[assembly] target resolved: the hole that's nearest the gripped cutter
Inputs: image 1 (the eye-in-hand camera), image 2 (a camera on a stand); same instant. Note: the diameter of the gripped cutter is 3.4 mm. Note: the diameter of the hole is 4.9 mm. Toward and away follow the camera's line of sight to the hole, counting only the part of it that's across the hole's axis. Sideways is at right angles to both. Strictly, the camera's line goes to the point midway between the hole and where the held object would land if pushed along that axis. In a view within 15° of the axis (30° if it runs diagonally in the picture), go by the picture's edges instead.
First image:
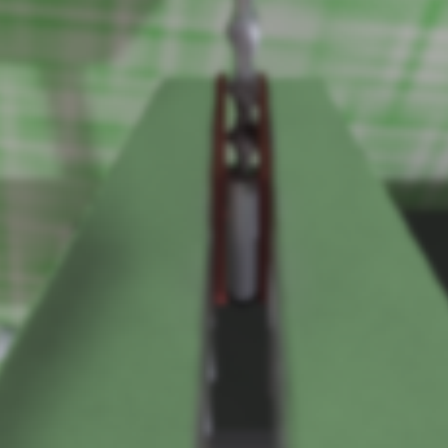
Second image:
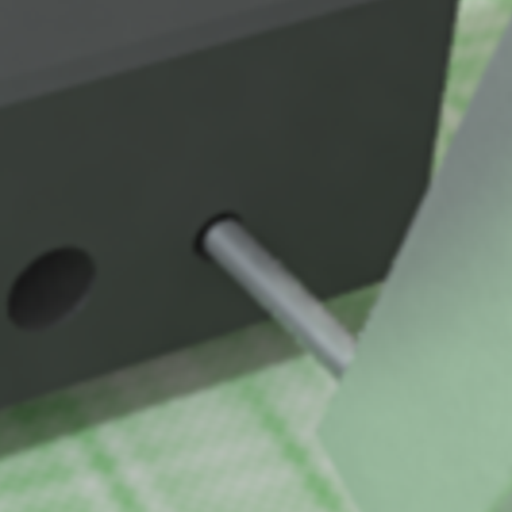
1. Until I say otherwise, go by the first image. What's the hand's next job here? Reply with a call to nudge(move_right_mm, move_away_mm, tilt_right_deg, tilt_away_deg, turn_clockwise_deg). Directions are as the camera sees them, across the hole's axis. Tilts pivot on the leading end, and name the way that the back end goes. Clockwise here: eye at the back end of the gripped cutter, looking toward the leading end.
nudge(0.1, 0.2, 0, 0, 0)
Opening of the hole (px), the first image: (242, 288)
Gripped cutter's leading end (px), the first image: (241, 290)
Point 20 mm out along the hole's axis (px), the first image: (242, 206)
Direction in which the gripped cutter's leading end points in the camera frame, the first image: [0.02, 0.68, 0.73]
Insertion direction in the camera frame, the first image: [0.02, 0.68, 0.73]
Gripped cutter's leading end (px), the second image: (220, 235)
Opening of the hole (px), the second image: (218, 236)
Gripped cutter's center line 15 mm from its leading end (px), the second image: (327, 340)
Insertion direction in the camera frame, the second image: [-0.44, -0.50, 0.75]
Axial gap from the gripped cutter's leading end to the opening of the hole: 0.0 cm
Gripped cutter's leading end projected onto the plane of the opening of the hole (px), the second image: (219, 234)
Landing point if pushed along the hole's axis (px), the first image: (241, 290)
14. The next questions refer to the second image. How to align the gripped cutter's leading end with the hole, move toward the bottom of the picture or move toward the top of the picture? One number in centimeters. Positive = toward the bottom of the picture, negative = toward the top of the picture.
0.0
